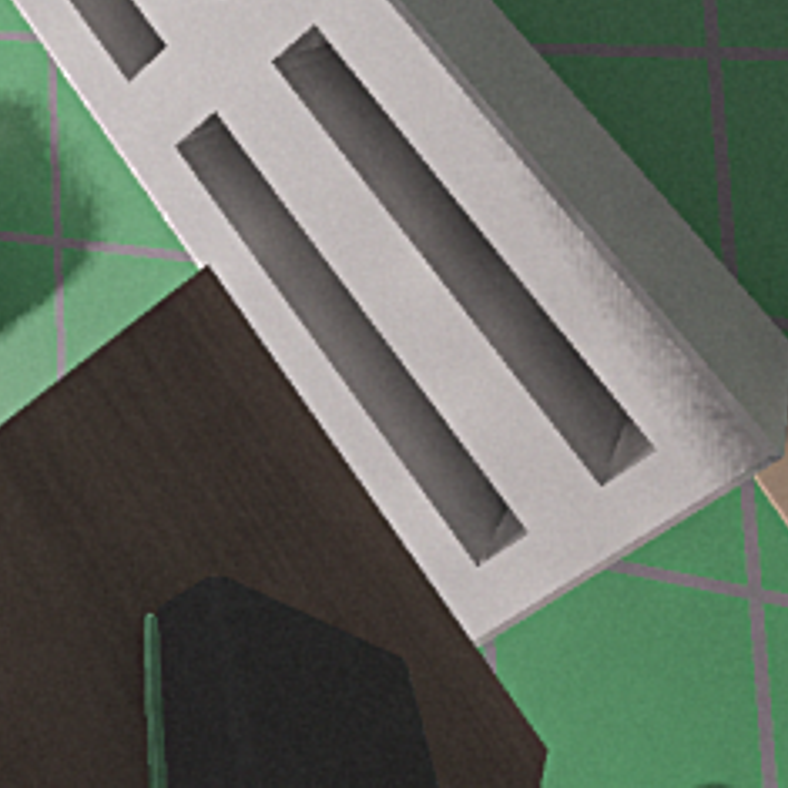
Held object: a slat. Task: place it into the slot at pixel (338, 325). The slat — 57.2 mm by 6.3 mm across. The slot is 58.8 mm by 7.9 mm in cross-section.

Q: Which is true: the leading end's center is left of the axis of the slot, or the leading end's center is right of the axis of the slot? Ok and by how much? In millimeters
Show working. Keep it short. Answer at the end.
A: Leading end at (346, 504), slot at (338, 325)
Gap along the axis ≈ 16.3 mm
Pushed straight in, it lands at (389, 449)
Its miss has a component of 50.1 px right
Scale that way ≈ 8.13 px/mm
Offset = 50.1 / 8.13 = 6.2 mm
So: Right, 6.2 mm
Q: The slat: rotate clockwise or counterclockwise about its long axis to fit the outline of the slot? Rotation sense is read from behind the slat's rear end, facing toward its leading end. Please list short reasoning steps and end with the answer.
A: Across its leading end, its midline runs from (189, 277) to (524, 761)
Matched to the slot, that would run from (184, 281) to (530, 758)
So it's rolled about 2° clockwise
So: Counterclockwise
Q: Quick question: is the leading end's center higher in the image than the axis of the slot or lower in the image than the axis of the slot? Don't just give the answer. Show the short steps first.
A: Leading end at (346, 504), slot at (338, 325)
Gap along the axis ≈ 16.3 mm
Pushed straight in, it lands at (389, 449)
Its miss has a component of 114.4 px down in the image
Scale that way ≈ 8.42 px/mm
Offset = 114.4 / 8.42 = 13.6 mm
So: Lower
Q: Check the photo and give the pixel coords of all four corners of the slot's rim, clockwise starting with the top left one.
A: (174, 146), (215, 110), (529, 533), (477, 567)
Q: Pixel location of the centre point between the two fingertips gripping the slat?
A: (207, 682)
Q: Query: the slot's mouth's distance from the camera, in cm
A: 18.0 cm
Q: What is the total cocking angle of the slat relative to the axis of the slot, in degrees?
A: 4°
